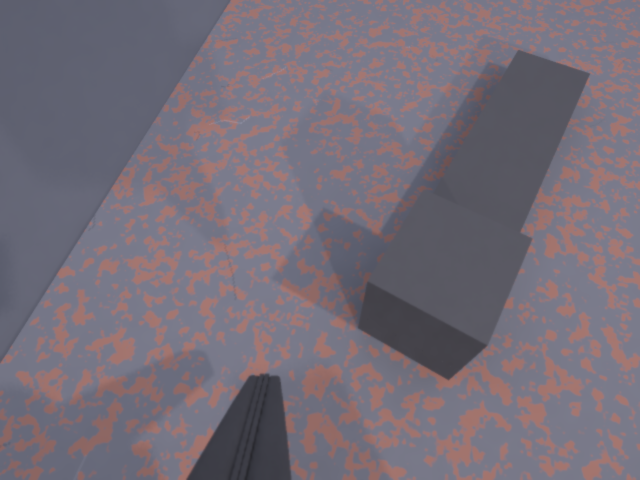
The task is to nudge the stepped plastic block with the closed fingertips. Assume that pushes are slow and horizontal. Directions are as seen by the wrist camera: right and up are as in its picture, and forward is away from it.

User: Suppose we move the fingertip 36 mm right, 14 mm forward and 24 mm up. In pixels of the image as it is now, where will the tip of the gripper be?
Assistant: (396, 286)

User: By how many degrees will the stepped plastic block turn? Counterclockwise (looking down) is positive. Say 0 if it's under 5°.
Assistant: 0
